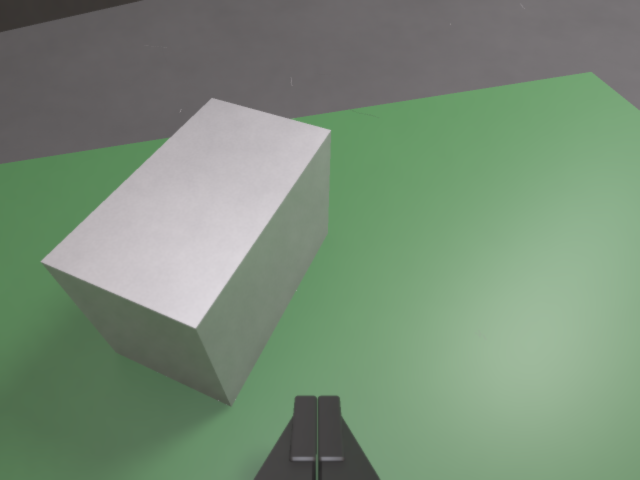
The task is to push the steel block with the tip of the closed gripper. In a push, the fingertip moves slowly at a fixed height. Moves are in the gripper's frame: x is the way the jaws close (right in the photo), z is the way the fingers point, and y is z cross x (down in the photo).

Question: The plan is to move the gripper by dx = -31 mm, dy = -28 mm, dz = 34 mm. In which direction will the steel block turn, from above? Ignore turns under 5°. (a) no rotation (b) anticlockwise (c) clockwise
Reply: c

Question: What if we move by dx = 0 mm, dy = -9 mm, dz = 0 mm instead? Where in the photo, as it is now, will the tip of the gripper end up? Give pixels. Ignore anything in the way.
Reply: [317, 382]

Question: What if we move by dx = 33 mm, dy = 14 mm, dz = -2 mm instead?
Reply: [430, 457]

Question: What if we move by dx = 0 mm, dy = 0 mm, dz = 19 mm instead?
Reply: [317, 375]

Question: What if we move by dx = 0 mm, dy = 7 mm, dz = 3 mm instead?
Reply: [317, 424]
